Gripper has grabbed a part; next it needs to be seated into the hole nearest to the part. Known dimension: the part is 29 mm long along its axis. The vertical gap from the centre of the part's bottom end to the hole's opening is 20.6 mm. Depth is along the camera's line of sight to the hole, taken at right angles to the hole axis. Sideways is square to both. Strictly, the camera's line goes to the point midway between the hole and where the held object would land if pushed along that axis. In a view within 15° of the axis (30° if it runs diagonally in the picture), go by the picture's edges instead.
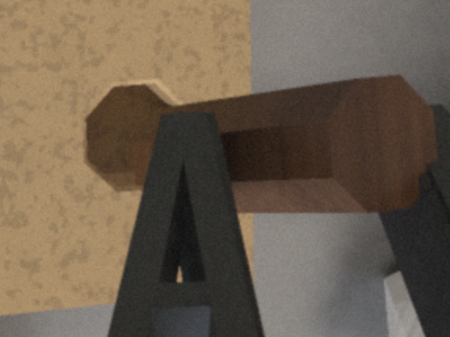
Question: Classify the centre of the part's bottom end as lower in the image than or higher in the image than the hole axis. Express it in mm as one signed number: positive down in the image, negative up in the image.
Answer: -0.2
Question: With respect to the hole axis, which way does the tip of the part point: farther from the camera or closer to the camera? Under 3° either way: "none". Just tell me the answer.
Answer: closer
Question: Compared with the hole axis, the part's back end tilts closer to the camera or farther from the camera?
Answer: farther
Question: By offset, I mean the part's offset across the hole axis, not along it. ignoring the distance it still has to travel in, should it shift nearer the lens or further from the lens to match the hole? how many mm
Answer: further from the lens, 1.6 mm
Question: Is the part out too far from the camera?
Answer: No
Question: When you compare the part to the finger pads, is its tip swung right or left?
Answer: left
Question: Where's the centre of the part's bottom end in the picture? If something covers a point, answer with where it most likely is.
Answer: (178, 158)
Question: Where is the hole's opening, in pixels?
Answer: (137, 136)
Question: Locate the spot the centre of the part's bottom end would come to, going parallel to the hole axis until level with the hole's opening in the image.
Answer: (125, 127)
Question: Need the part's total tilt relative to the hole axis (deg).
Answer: 18°
